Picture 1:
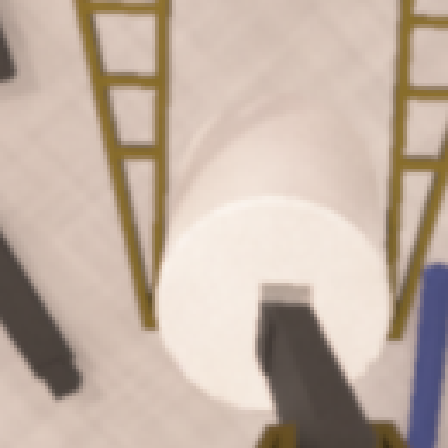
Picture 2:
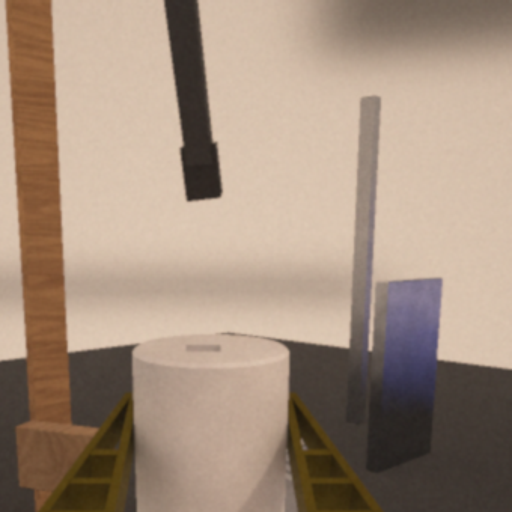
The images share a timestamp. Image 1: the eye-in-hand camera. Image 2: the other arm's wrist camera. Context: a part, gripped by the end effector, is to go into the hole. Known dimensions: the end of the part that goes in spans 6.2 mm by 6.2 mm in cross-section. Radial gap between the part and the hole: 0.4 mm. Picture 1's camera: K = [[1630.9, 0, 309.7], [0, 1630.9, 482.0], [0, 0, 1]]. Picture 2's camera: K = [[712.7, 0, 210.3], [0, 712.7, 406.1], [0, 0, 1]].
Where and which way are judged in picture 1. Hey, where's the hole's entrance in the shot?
(285, 307)
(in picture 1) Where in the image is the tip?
(282, 326)
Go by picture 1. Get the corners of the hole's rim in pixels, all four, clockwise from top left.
(260, 282), (312, 284), (310, 331), (258, 329)
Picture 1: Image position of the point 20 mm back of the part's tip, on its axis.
(304, 384)
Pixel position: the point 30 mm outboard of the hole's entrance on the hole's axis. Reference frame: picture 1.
(283, 407)
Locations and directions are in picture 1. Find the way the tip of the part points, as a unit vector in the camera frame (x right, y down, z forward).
[-0.13, -0.39, 0.91]
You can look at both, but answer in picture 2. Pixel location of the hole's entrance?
(203, 347)
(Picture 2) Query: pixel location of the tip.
(205, 197)
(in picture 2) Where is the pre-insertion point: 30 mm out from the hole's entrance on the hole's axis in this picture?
(202, 195)
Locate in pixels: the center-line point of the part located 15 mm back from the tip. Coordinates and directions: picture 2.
(194, 108)
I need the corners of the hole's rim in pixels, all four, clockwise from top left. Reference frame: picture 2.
(186, 344), (220, 344), (220, 351), (185, 351)
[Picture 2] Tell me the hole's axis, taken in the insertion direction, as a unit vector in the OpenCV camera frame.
[0.00, 0.96, 0.27]
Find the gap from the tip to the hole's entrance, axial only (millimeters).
29.5
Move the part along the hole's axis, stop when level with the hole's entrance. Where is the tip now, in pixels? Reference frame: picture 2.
(205, 358)
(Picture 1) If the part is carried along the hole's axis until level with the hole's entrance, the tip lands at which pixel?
(284, 235)
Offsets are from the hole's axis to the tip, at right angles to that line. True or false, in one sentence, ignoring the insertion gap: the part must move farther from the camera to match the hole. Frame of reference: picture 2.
True, it must move farther from the camera.
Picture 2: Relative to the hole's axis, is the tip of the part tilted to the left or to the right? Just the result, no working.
Right
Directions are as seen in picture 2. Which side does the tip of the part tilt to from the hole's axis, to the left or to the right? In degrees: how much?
7° right
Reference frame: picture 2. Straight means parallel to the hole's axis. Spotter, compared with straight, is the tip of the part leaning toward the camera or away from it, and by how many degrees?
Away from the camera, 7°
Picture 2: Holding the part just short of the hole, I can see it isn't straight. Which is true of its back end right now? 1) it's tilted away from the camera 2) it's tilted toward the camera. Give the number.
2
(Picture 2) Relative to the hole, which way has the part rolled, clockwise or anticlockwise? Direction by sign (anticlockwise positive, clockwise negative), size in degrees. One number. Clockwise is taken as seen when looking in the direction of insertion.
-4
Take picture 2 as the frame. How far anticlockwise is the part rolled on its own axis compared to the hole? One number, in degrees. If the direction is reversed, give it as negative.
-4
